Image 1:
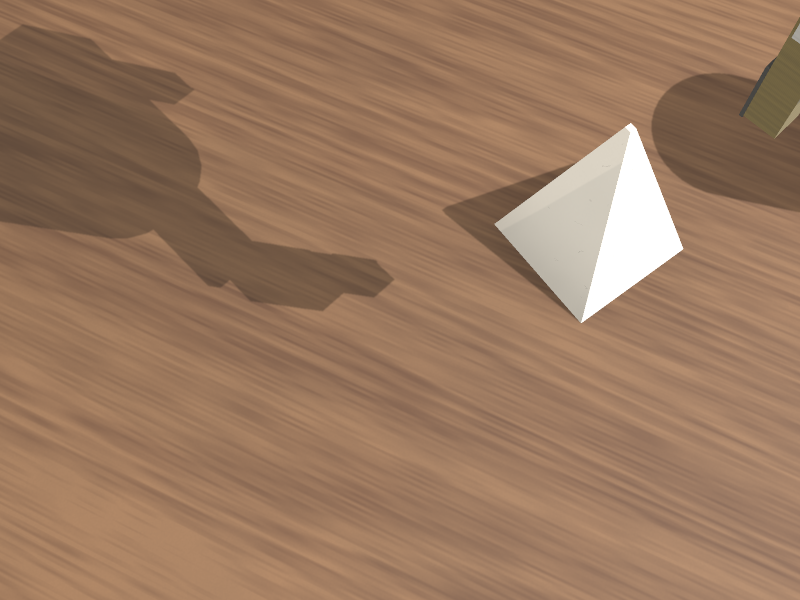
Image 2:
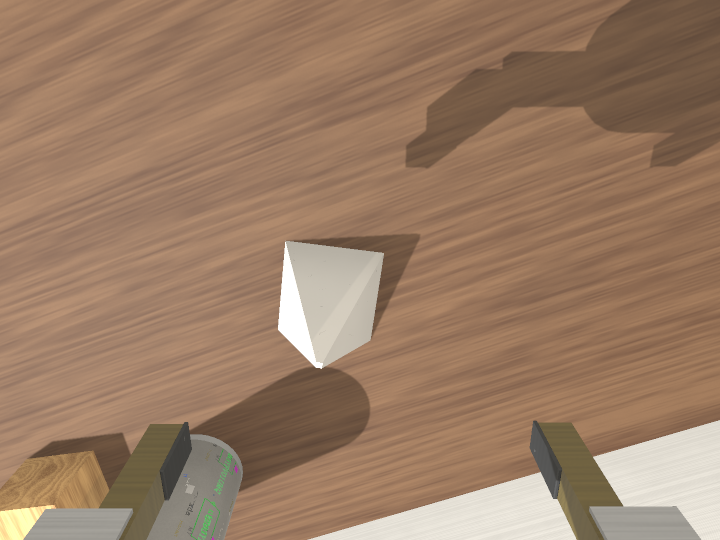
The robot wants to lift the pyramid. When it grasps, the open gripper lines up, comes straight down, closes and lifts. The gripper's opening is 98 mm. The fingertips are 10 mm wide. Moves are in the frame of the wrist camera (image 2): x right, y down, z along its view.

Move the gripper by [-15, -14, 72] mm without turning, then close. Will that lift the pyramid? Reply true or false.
true
